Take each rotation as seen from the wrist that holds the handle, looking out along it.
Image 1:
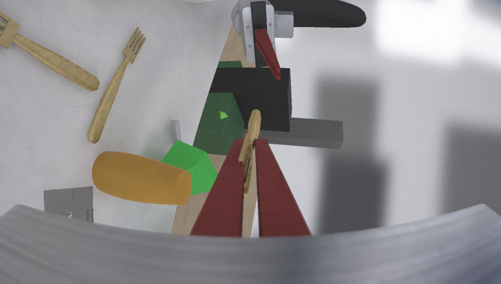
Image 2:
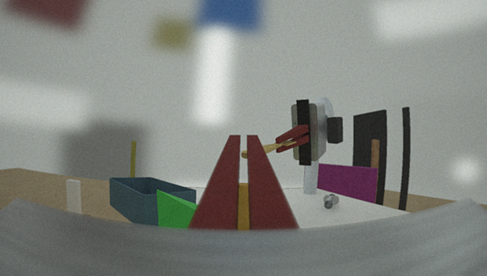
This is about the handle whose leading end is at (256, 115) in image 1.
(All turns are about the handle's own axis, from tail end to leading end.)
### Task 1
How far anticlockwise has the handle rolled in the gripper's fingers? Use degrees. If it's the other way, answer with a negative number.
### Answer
+7
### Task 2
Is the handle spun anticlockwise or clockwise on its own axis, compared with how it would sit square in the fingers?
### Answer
anticlockwise
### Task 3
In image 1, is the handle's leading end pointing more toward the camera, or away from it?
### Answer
away
